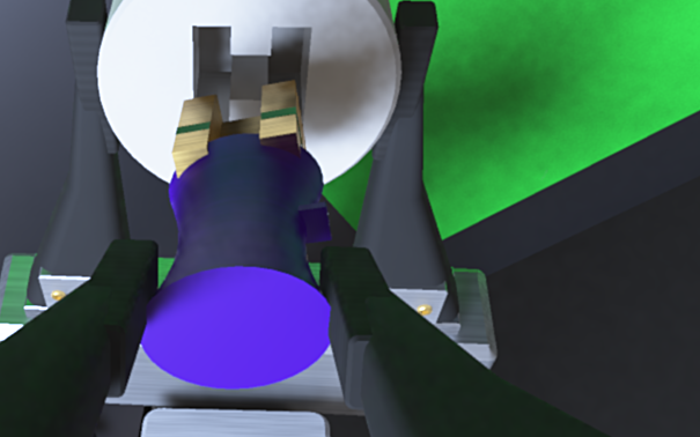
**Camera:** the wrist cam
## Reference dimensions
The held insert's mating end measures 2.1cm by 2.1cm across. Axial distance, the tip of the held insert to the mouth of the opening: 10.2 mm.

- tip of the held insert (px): (249, 138)
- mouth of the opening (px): (249, 78)
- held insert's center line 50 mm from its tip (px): (237, 288)
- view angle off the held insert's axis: 26 deg
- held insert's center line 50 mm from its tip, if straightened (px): (243, 332)
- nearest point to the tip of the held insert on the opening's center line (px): (248, 107)
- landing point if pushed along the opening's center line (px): (249, 108)
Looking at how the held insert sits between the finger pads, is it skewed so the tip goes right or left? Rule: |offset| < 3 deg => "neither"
neither
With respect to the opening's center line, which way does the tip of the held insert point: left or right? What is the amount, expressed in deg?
right, 1 deg
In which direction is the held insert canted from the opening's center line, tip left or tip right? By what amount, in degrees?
right, 1 deg
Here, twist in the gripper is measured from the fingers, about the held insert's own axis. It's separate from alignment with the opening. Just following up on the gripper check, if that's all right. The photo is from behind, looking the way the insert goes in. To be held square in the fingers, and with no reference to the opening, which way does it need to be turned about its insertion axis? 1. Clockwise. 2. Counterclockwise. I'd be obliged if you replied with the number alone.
1
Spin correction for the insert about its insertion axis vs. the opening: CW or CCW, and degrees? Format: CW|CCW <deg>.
CW 13
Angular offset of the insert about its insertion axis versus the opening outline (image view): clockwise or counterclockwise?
counterclockwise
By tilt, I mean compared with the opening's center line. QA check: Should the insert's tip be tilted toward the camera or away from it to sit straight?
The tip should be tilted 10° toward the camera.
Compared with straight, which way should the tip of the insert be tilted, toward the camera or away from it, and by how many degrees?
Toward the camera, 10°
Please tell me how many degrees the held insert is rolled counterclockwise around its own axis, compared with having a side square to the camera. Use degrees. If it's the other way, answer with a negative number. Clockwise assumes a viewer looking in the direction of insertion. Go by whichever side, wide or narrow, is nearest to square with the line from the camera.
14
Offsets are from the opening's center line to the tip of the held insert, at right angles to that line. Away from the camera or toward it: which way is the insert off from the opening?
away
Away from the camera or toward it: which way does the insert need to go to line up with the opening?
toward
